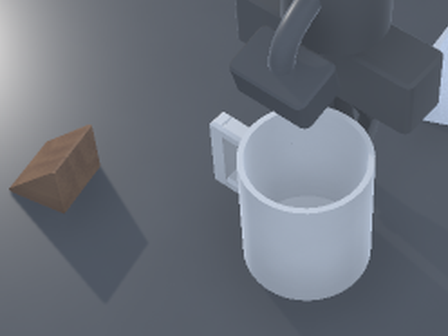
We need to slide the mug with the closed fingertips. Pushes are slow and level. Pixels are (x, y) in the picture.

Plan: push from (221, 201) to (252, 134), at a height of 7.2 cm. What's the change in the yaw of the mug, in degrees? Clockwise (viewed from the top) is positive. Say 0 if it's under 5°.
34
